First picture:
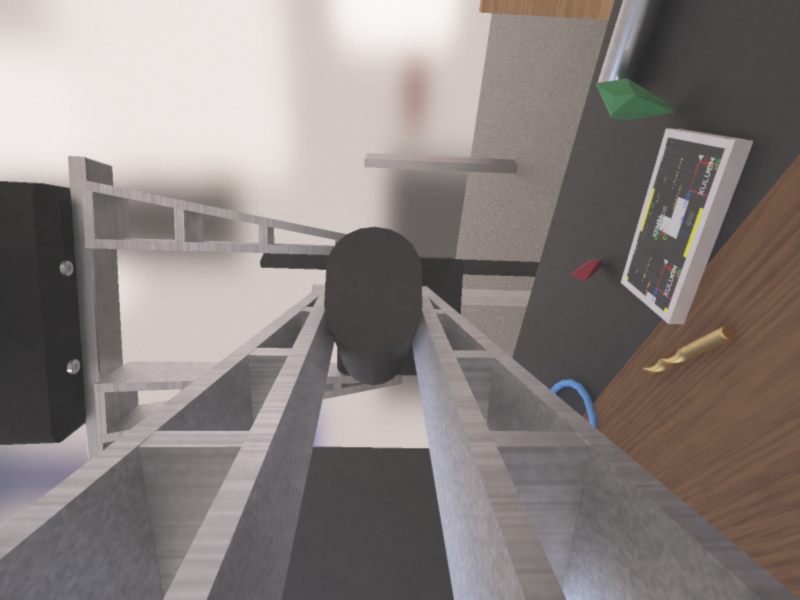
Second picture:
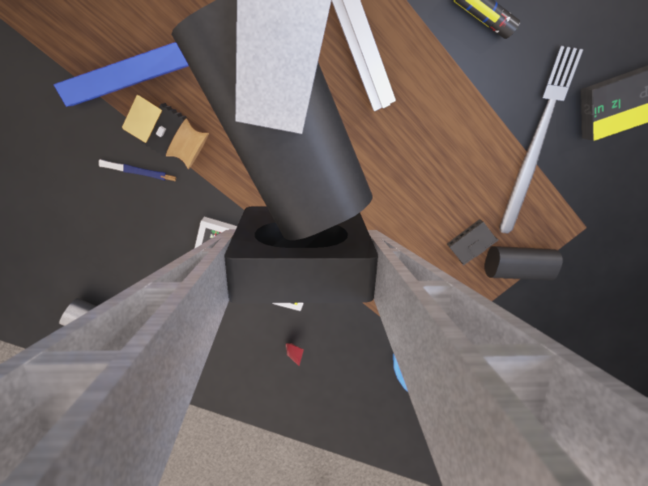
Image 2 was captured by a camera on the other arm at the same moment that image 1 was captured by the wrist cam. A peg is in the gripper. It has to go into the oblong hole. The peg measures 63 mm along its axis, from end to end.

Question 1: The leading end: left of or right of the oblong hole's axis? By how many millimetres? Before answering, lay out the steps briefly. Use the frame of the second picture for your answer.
Leading end at (326, 214), oblong hole at (301, 233)
Gap along the axis ≈ 8.9 mm
Pushed straight in, it lands at (326, 239)
Its miss has a component of 24.5 px right
Scale that way ≈ 2.89 px/mm
Offset = 24.5 / 2.89 = 8.5 mm
So: 8.5 mm right
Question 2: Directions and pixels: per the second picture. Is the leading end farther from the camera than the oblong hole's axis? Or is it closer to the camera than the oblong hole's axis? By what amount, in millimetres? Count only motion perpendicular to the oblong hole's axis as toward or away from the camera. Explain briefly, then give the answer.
Leading end at (326, 214), oblong hole at (301, 233)
Gap along the axis ≈ 8.9 mm
Pushed straight in, it lands at (326, 239)
Its miss has a component of 5.4 px closer to the camera
Scale that way ≈ 1.15 px/mm
Offset = 5.4 / 1.15 = 4.7 mm
So: 4.7 mm closer
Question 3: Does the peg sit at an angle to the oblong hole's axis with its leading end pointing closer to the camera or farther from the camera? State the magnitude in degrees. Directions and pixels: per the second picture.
1 degree farther
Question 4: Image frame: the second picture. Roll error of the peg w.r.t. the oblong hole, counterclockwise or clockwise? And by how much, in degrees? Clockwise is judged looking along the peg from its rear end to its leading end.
1 degree counterclockwise
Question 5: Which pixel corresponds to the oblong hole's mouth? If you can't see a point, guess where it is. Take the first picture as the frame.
(387, 316)
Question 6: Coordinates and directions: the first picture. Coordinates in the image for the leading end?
(374, 341)
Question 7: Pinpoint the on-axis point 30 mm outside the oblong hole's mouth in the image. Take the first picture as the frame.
(389, 332)
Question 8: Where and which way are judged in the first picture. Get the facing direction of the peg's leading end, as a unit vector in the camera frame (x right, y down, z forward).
[-0.05, 0.30, 0.95]
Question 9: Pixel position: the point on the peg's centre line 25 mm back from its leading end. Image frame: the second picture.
(293, 144)
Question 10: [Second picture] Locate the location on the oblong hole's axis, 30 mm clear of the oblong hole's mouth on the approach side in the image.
(301, 146)
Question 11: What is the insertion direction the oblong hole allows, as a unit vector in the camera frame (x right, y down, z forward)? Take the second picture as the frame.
[-0.03, 0.91, 0.42]
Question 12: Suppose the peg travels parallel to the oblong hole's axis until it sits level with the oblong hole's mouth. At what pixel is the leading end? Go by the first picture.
(374, 336)
